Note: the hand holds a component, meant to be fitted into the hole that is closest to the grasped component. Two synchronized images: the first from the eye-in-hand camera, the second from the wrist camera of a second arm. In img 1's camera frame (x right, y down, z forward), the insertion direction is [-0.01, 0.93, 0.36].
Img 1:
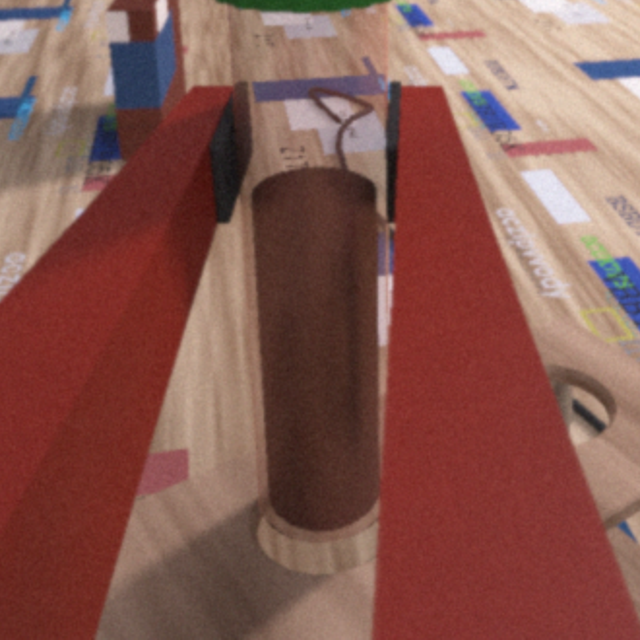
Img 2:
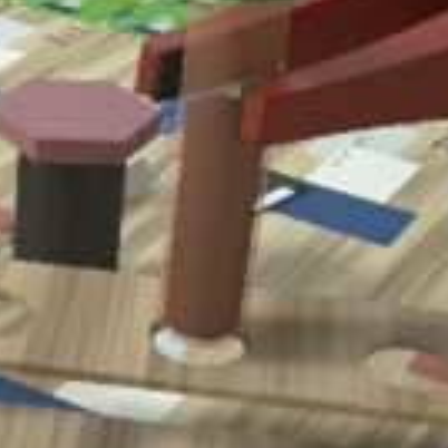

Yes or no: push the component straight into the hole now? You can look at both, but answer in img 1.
Yes. It's lined up and straight, so guide it straight in.
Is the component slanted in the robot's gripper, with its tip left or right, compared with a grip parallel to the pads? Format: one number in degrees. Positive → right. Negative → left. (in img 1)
0
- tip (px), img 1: (324, 498)
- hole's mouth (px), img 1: (325, 514)
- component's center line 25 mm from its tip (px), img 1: (319, 355)
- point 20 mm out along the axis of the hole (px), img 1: (321, 403)
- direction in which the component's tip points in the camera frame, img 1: [-0.01, 0.93, 0.36]
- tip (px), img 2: (200, 326)
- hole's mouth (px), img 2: (199, 336)
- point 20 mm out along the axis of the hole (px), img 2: (210, 255)
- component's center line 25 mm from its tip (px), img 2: (213, 223)
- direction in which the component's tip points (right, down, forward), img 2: [-0.05, 0.84, 0.53]
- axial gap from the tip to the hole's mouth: 2.8 mm
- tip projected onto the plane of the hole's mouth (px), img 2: (198, 337)
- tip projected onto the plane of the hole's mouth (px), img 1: (325, 513)
